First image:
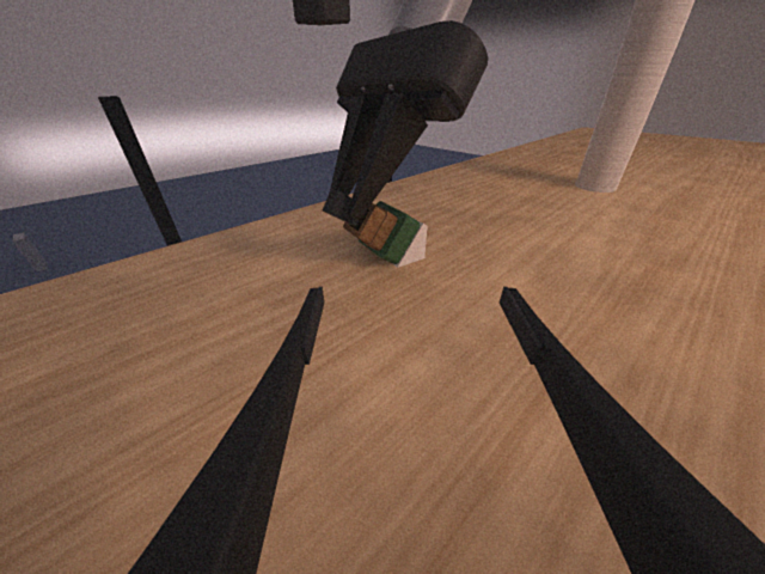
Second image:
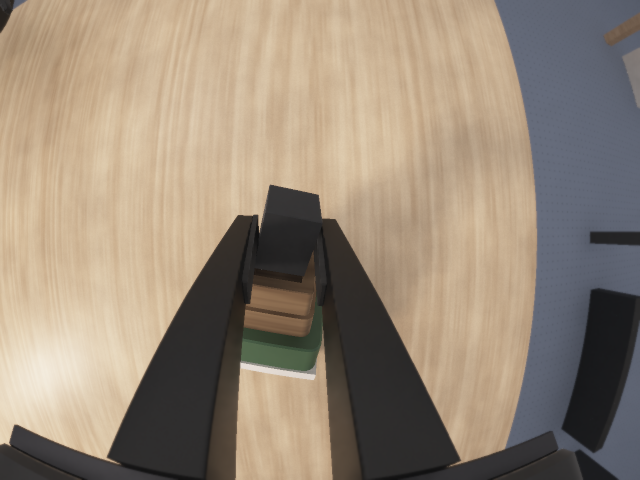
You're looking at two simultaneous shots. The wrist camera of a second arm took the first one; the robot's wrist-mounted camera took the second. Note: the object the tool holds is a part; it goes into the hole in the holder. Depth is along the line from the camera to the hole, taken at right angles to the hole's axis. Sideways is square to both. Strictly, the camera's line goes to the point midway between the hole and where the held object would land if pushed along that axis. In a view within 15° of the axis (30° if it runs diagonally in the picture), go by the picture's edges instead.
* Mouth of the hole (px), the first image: (358, 217)
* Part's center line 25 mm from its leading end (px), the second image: (293, 204)
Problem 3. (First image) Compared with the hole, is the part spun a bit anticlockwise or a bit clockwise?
anticlockwise
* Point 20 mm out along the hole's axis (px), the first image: (340, 207)
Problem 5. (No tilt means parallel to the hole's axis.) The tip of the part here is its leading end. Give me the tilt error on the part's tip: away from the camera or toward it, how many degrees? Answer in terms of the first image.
Toward the camera, 7°
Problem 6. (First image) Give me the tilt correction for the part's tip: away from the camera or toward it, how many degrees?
Away from the camera, 7°
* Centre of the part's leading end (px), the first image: (355, 214)
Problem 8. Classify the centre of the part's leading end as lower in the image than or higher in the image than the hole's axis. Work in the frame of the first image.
Higher
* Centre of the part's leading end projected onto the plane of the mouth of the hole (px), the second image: (279, 263)
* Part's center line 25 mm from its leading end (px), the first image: (331, 201)
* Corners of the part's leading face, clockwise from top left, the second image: (258, 237), (302, 245), (303, 277), (253, 268)
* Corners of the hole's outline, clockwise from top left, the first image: (357, 203), (369, 210), (358, 231), (347, 223)
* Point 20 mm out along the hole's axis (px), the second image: (283, 222)
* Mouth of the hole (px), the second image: (279, 261)
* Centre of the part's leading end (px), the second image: (279, 256)
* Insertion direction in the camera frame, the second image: [-0.16, 0.77, 0.61]
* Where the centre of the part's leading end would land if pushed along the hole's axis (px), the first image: (358, 216)
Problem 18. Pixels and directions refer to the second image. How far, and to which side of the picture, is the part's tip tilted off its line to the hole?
7° to the left
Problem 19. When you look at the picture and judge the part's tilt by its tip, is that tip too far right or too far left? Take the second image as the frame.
The tip is too far left.
